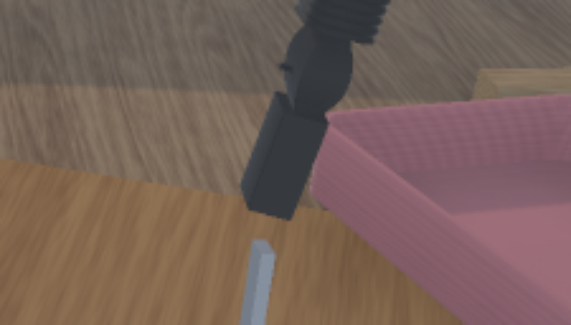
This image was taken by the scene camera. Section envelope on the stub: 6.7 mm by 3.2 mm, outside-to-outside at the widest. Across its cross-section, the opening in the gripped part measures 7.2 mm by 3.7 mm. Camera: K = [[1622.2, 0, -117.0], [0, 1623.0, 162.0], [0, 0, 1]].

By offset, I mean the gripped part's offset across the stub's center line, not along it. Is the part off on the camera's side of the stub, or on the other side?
the camera's side

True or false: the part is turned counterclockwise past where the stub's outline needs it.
False

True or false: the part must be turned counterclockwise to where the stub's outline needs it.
True

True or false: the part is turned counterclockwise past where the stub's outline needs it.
False

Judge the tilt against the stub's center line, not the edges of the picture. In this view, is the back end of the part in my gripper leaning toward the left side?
No

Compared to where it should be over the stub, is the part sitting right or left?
left

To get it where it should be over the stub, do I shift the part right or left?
right
